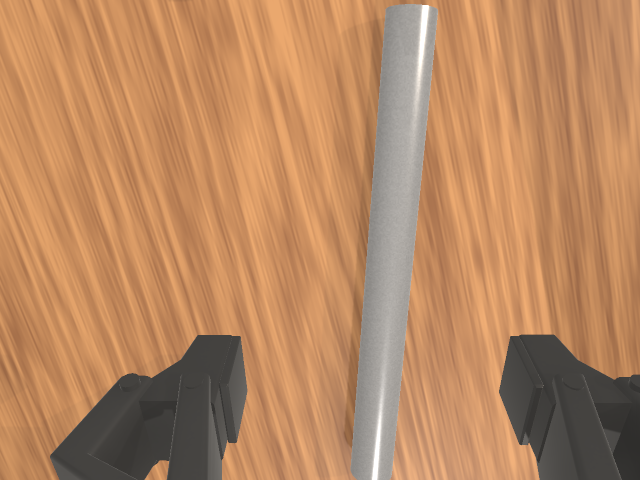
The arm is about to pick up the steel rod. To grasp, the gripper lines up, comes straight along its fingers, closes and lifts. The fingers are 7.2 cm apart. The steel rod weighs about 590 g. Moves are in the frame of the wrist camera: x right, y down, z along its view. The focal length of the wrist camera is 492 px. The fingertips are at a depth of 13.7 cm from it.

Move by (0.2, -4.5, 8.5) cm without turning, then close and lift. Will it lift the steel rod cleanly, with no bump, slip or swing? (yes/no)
yes

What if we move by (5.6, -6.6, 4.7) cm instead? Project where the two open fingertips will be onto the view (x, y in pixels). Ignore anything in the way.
(413, 158) and (608, 155)

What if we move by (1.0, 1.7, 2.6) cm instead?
(285, 395) and (504, 396)

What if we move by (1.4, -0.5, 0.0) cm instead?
(295, 347) and (555, 347)

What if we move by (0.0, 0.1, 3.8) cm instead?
(260, 338) and (463, 338)
